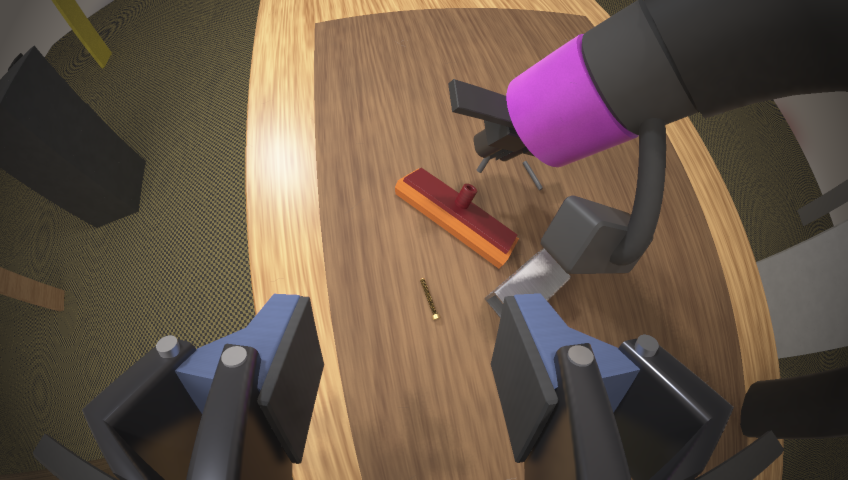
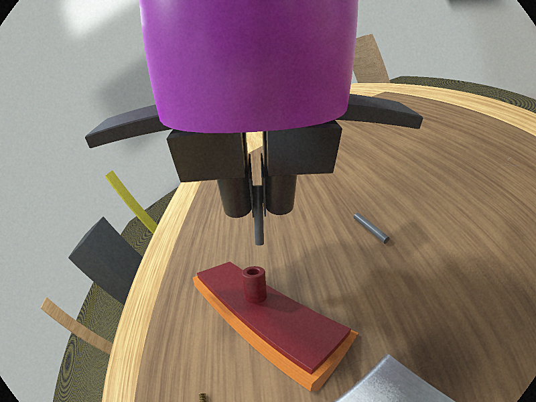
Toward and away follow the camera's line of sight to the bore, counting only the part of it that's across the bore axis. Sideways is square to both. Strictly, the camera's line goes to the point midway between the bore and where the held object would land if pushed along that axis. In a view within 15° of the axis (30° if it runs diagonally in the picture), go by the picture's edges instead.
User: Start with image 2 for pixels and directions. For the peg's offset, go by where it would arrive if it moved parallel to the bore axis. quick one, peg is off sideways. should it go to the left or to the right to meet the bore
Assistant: to the left
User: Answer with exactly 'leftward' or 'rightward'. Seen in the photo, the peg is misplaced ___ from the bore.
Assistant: rightward
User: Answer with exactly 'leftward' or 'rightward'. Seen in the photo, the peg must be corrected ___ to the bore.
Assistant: leftward
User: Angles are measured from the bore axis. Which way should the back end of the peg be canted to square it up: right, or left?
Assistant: It should be canted left.
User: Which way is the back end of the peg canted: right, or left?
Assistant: It's canted right.
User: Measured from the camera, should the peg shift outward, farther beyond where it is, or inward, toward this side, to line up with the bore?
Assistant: Inward
